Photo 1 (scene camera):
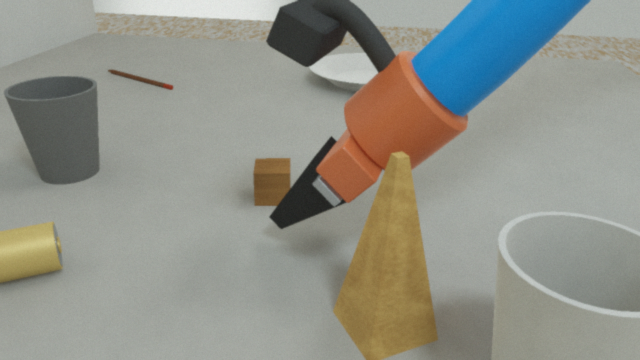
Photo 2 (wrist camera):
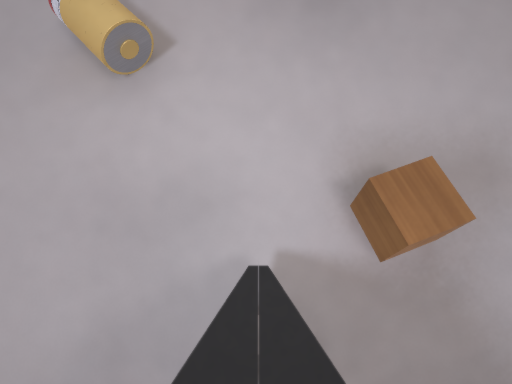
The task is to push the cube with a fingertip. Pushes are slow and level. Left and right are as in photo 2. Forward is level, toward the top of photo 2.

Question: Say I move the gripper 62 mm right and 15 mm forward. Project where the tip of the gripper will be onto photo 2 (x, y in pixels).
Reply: [408, 240]

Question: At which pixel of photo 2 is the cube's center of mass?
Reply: [405, 211]

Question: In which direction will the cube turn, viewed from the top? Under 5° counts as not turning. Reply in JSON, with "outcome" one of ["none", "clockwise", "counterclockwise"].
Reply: {"outcome": "counterclockwise"}
